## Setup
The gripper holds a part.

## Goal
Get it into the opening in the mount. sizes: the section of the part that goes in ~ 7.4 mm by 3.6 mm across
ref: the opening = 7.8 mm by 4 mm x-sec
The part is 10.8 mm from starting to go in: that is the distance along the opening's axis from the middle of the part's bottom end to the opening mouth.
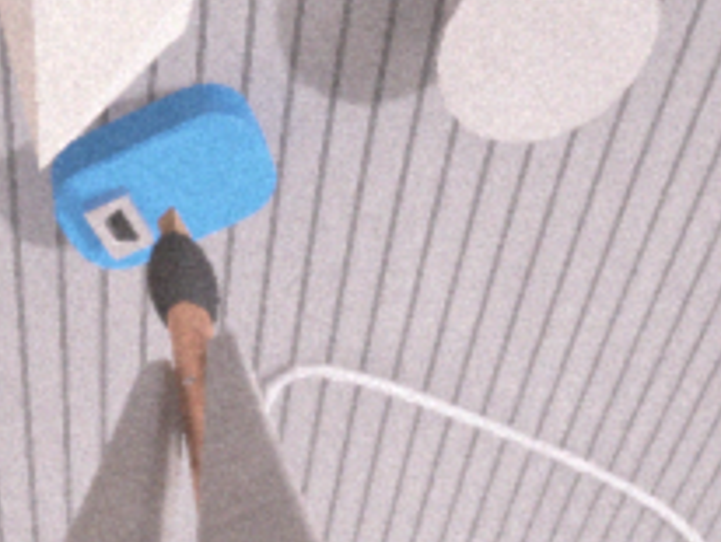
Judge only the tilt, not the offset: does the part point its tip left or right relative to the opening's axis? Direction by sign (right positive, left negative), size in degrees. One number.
+2

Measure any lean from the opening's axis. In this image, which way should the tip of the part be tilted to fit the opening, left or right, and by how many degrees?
Left, 2 degrees

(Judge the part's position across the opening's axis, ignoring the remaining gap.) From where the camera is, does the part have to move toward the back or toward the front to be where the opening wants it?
back

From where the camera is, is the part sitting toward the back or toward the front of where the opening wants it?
front

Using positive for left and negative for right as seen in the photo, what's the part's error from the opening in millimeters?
-9 mm

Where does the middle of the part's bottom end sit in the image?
[172, 224]

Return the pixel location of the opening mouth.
[120, 228]

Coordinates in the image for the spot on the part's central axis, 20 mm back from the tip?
[187, 308]

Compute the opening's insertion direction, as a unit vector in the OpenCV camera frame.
[-0.18, -0.69, 0.70]

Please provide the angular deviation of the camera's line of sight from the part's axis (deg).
39

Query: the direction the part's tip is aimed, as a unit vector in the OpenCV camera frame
[-0.15, -0.70, 0.70]

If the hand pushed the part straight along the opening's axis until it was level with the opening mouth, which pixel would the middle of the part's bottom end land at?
[163, 185]

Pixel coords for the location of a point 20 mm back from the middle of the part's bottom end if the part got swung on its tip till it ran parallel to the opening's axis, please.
[190, 307]
